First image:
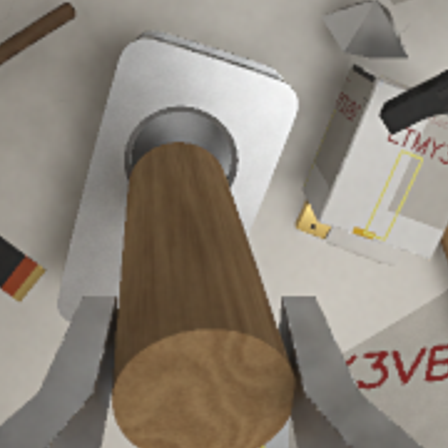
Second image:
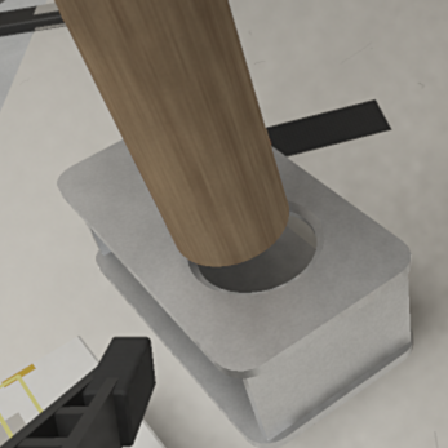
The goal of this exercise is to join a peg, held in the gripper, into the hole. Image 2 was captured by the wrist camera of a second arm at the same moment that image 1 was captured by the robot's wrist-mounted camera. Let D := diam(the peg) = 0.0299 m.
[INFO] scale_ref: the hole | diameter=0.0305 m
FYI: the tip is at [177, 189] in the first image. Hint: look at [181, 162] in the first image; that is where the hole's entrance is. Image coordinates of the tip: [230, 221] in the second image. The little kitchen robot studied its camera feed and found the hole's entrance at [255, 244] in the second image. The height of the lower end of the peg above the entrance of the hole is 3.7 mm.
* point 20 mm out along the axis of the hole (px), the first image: [178, 184]
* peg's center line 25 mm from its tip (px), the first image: [182, 224]
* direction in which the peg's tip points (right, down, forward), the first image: [-0.08, -0.50, 0.86]
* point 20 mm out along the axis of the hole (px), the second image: [237, 177]
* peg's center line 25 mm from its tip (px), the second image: [198, 138]
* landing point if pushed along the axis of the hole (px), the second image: [234, 232]
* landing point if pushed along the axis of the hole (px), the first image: [178, 185]
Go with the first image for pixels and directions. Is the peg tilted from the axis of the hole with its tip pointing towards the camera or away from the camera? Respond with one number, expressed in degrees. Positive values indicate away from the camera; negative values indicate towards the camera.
-1
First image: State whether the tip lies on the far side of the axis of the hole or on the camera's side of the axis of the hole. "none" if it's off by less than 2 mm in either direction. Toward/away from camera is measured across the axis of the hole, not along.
far side
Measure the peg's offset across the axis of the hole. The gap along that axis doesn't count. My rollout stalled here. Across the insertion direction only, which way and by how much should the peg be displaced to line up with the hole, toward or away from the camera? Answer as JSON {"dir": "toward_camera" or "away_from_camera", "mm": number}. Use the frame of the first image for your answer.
{"dir": "toward_camera", "mm": 7.6}
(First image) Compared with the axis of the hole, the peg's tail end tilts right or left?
right
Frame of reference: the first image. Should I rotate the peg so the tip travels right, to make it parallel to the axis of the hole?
yes
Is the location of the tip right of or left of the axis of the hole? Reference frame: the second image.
left
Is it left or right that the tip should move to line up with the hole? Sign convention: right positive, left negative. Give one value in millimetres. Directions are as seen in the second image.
+4.3
